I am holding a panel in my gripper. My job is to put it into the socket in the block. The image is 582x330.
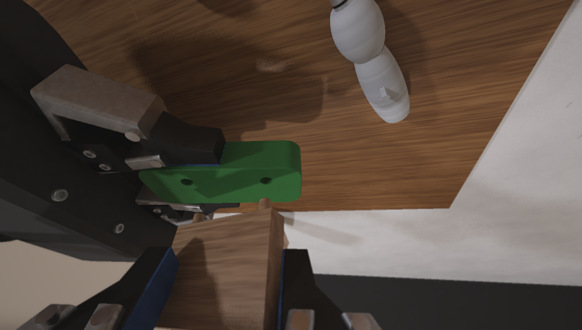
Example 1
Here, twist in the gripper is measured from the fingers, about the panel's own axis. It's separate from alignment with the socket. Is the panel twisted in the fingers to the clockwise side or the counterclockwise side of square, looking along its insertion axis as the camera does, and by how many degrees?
the counterclockwise side, 26 degrees
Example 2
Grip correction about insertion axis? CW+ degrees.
+26°
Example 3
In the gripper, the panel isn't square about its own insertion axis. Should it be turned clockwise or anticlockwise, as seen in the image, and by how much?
clockwise, 26°
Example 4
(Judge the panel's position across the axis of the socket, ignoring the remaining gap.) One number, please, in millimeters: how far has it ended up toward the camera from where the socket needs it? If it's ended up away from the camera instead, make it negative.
-2.4 mm
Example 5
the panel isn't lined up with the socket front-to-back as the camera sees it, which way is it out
back, away from the camera
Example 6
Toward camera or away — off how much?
2.4 mm away from the camera.
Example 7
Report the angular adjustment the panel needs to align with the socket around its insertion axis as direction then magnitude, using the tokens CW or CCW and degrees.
CW 26
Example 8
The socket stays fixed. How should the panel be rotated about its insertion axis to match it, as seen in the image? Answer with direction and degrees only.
clockwise 26 degrees
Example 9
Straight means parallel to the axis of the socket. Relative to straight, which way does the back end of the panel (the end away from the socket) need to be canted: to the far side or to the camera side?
Camera side
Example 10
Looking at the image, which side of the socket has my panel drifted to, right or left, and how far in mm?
Right, 3.7 mm
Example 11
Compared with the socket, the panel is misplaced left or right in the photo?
Right
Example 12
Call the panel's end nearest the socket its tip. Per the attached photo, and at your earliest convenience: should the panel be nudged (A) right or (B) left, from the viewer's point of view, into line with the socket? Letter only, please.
B
